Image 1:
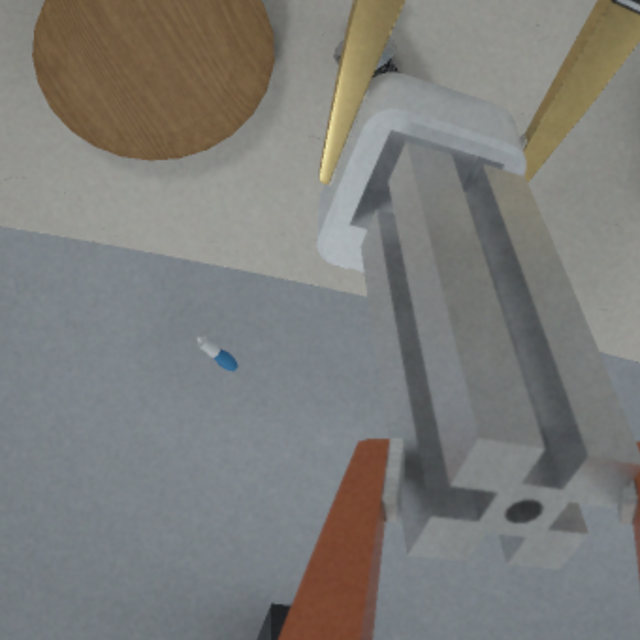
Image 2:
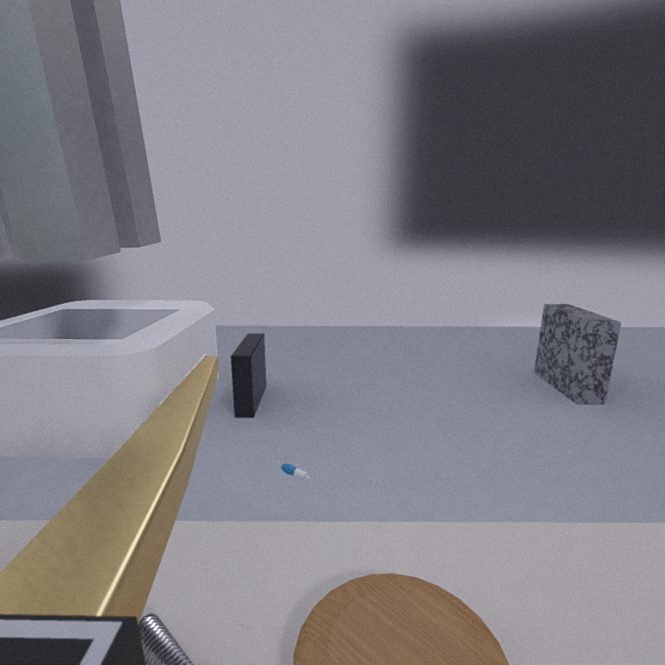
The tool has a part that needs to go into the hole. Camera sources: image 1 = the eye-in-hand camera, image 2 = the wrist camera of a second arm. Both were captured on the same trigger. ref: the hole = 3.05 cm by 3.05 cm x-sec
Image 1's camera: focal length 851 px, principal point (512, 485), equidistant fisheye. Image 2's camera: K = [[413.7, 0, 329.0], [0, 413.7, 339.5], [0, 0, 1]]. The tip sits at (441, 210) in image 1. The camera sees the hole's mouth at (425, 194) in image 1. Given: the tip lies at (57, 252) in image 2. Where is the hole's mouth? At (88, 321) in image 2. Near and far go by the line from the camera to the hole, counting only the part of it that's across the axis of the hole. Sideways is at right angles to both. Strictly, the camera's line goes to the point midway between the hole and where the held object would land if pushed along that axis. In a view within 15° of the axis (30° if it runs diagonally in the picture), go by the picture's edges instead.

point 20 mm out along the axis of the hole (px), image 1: (431, 241)
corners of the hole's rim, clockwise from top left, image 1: (390, 129), (505, 164), (456, 252), (349, 224)
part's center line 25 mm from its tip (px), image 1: (458, 273)
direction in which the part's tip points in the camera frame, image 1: [-0.21, -0.77, 0.60]
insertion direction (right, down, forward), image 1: [-0.14, -0.81, 0.57]
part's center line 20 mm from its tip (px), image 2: (29, 142)
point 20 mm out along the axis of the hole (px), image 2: (75, 229)
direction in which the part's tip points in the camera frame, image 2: [0.04, 0.94, 0.32]
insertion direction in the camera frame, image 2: [0.00, 0.97, 0.26]
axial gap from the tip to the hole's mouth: 0.0155 m
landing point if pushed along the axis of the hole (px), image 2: (69, 328)
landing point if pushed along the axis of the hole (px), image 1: (436, 175)
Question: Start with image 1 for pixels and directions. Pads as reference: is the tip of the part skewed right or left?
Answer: left
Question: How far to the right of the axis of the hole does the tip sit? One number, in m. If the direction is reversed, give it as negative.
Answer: 0.0034
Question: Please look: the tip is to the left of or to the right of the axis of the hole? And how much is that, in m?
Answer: 0.0034 m right
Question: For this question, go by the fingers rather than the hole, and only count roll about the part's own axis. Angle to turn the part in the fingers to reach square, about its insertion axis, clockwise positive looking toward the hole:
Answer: -25°
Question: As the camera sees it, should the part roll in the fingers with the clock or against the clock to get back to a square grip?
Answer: against the clock
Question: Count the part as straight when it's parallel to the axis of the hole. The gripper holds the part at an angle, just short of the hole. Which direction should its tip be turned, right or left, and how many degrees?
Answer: Right, 4 degrees
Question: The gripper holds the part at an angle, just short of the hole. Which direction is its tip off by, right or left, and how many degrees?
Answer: Left, 4 degrees
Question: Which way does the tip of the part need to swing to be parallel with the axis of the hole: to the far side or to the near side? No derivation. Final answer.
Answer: near side
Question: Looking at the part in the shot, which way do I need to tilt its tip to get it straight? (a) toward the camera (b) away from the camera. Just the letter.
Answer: a
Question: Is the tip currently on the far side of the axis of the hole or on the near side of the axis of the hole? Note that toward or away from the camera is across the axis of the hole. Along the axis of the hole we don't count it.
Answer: near side
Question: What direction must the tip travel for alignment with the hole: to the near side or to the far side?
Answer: far side
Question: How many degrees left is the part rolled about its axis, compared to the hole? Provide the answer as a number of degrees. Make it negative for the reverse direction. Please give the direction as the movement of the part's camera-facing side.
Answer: 0
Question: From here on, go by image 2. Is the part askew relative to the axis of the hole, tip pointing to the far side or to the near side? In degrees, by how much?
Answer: 2 degrees to the far side
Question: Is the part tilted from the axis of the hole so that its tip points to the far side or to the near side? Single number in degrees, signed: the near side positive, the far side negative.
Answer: -2
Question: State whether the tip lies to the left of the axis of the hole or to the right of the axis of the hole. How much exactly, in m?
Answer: 0.0038 m left
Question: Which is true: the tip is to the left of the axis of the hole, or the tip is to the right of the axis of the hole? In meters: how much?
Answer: 0.0038 m left
